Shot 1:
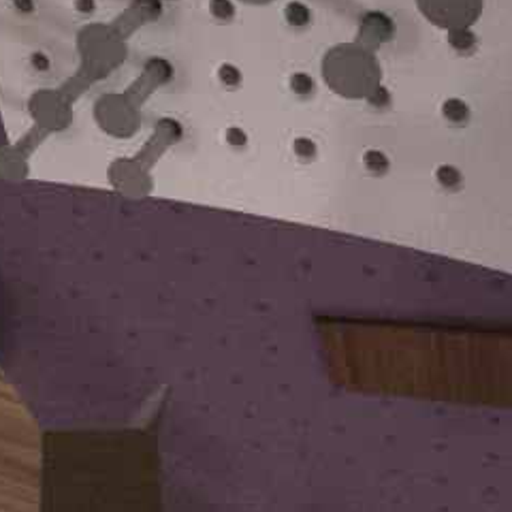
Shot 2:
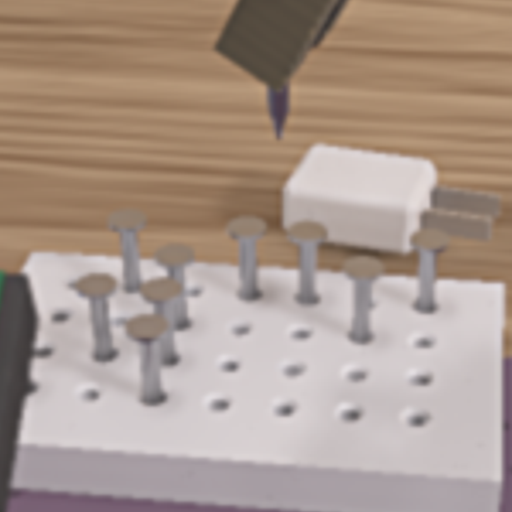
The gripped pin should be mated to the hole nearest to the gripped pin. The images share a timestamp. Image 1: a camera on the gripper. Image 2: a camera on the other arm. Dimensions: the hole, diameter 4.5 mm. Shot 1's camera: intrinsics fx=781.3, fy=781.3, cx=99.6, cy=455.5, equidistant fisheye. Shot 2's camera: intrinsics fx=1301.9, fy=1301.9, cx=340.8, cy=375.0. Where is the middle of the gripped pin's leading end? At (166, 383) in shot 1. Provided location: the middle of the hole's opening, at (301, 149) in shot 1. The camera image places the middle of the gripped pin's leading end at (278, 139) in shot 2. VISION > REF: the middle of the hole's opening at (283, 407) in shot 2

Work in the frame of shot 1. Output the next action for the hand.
It's lined up and straight, so guide it straight in.
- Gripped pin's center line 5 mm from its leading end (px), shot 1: (151, 410)
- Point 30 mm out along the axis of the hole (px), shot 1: (246, 247)
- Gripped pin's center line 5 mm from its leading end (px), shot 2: (278, 113)
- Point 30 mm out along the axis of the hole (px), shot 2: (281, 283)
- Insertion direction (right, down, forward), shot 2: [-0.02, 0.80, 0.60]
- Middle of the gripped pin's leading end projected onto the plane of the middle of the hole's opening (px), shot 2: (282, 406)
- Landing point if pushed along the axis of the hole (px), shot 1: (301, 149)

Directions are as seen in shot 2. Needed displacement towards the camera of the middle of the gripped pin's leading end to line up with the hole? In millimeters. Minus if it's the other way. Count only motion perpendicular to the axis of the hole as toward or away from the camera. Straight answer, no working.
0
